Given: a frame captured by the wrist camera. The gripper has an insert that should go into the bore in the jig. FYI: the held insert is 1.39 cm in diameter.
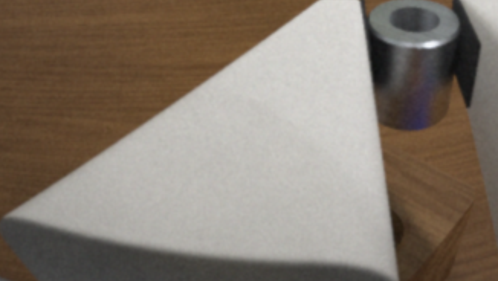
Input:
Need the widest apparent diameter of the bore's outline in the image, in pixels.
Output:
73 px
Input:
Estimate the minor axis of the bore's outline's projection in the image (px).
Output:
57 px
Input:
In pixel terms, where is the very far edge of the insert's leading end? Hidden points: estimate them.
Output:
(406, 76)
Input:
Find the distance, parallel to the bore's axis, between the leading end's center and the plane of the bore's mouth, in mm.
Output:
35 mm
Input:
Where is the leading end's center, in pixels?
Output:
(406, 101)
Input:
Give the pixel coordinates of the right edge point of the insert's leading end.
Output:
(448, 103)
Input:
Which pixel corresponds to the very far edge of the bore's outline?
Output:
(371, 198)
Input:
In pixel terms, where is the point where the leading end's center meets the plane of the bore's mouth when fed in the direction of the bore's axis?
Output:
(393, 221)
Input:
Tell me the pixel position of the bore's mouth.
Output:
(367, 226)
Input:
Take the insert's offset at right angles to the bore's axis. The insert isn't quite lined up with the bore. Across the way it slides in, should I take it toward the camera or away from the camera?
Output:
toward
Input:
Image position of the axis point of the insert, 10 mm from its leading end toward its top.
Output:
(411, 51)
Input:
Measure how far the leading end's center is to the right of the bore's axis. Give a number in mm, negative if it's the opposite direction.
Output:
+5
